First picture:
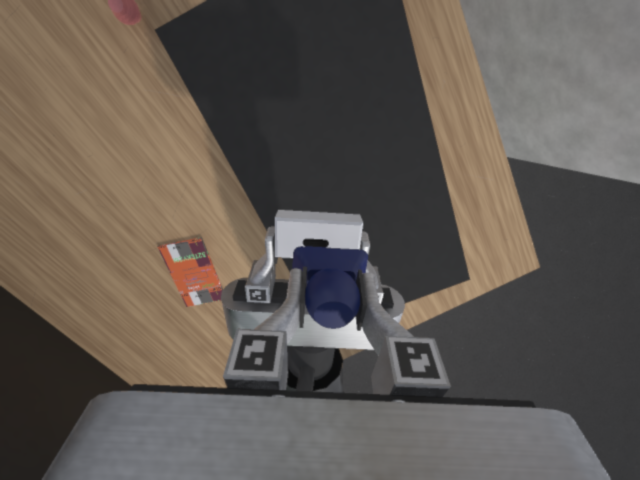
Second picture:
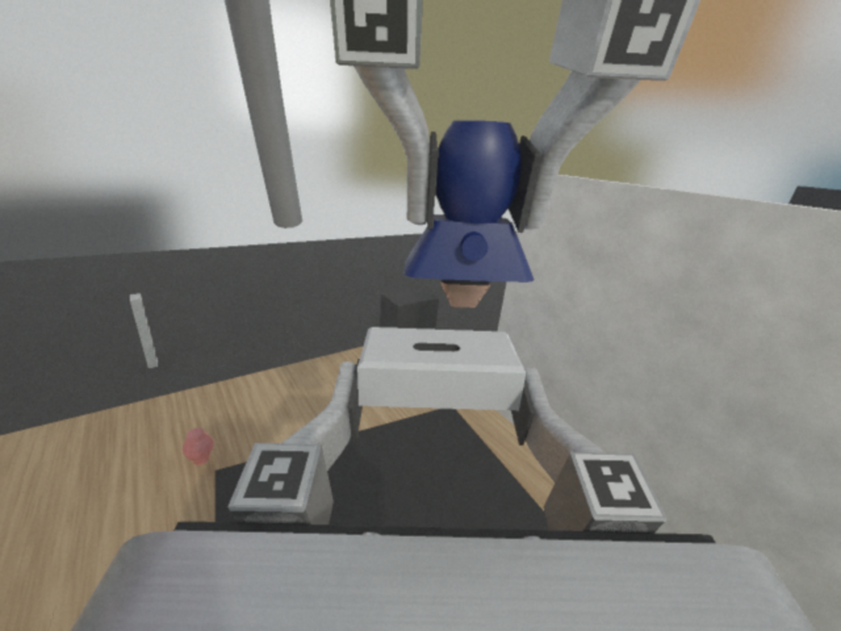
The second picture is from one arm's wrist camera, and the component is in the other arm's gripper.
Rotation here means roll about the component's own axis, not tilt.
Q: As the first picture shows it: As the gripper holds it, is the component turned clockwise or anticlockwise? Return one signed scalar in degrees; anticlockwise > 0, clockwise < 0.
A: 0
